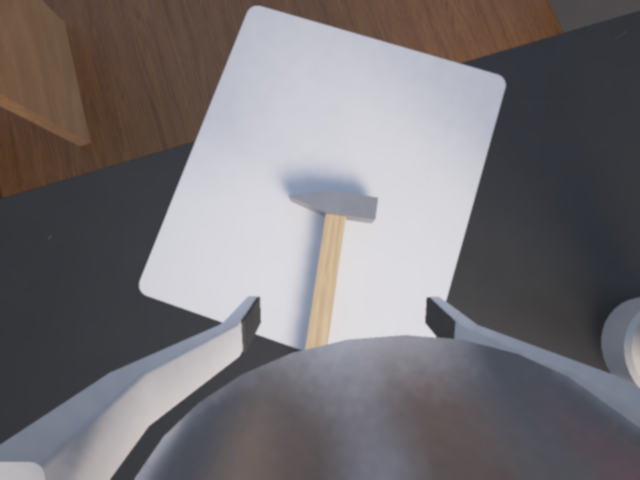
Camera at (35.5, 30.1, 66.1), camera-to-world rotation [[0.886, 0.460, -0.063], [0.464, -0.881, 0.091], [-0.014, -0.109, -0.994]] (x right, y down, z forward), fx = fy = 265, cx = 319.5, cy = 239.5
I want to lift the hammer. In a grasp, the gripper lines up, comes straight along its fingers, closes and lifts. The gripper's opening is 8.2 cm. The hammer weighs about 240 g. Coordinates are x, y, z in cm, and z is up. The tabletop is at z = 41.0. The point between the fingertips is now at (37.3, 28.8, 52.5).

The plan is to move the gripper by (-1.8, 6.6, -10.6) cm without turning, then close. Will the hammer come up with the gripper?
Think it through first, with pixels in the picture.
Open fingertips: (305, 218) and (394, 218)
Their height above the table: 0.9 cm
Way in: clear.
The fingers overlap it by 1.2 cm from their tips.
Width at the pads: 4.6 cm
Once gripped, the pads press on it about 10° from head-on.
Weight: about 240 g
Center of mass: (337, 220)
The pads can hold that.
Answer: Yes

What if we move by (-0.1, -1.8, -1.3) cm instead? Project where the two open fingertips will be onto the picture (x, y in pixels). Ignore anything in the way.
(249, 335) and (399, 335)

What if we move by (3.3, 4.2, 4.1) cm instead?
(372, 264) and (607, 264)

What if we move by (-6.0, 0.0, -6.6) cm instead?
(212, 258) and (319, 258)

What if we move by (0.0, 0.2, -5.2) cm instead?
(279, 295) and (397, 295)

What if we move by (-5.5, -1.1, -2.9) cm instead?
(185, 276) and (318, 276)

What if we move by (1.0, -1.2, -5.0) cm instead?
(282, 321) and (403, 321)

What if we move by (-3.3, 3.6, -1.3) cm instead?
(245, 220) and (389, 220)

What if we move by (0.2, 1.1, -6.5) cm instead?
(290, 284) and (400, 285)
